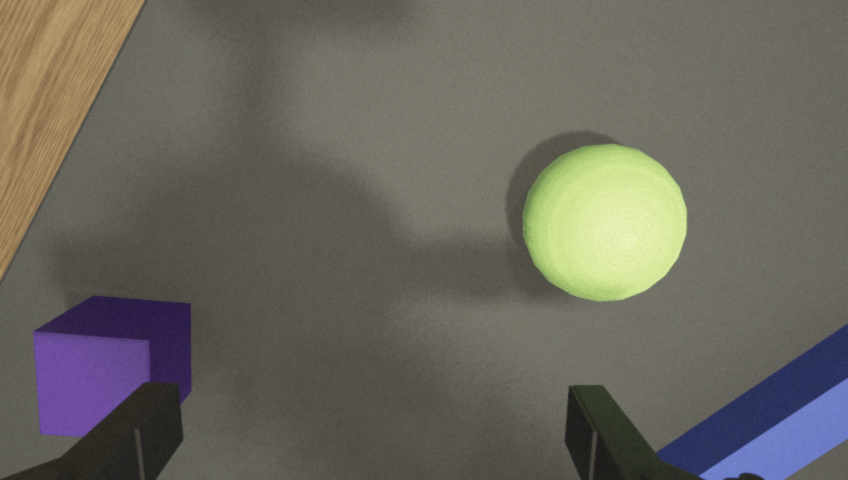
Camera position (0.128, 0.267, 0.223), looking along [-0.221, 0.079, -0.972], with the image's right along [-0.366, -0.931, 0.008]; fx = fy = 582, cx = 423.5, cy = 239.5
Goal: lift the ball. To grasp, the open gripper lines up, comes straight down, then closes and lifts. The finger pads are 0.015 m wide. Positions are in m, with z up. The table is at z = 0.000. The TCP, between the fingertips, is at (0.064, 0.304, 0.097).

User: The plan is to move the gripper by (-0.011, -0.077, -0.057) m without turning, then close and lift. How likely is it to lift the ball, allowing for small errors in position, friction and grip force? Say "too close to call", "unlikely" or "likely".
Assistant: too close to call
